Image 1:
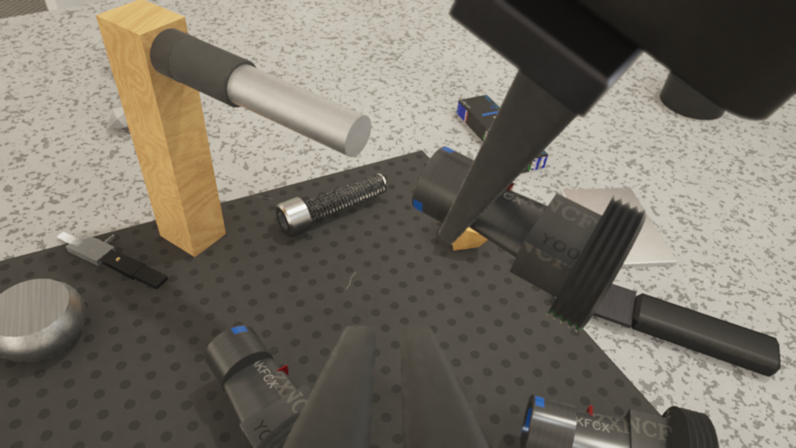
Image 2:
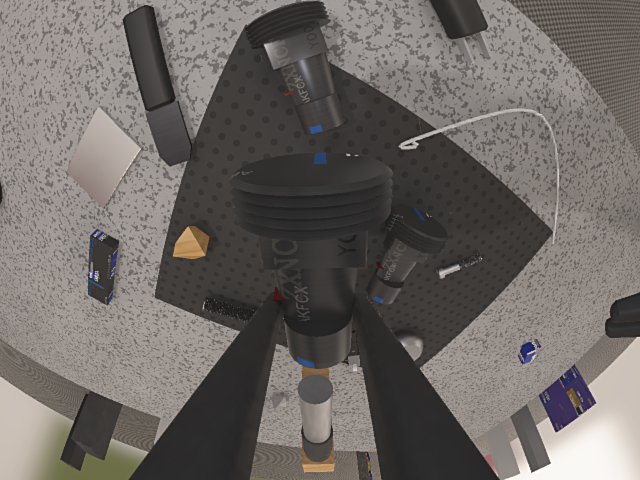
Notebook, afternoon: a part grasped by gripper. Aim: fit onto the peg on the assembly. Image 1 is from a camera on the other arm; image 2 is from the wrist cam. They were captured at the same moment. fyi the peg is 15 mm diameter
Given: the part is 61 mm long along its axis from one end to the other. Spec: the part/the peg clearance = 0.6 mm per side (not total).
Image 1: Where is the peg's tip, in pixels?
x=358, y=136
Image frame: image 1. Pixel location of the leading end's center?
x=429, y=177
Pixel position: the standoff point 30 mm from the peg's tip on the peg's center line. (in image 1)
x=435, y=171
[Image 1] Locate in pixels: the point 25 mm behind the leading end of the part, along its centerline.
x=500, y=213
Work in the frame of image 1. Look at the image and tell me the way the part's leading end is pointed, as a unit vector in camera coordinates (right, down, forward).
[-0.84, -0.47, 0.28]
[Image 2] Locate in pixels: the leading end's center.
x=319, y=345
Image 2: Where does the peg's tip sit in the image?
x=315, y=388
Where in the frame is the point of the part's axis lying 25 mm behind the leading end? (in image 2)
x=316, y=288
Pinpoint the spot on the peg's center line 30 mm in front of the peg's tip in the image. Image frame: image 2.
x=313, y=347
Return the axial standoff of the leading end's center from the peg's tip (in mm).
29.3
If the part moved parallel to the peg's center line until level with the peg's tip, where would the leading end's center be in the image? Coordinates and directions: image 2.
x=320, y=385
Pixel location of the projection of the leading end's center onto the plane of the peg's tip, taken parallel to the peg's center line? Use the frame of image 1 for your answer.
x=354, y=142
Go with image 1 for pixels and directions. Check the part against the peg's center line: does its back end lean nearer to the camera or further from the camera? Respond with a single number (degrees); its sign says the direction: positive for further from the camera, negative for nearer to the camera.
5
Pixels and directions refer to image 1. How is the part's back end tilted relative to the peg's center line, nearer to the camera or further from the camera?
Further
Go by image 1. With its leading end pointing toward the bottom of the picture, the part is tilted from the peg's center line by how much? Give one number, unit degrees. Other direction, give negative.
-3
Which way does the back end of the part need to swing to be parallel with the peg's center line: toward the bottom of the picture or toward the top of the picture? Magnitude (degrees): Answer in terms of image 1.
3 degrees up
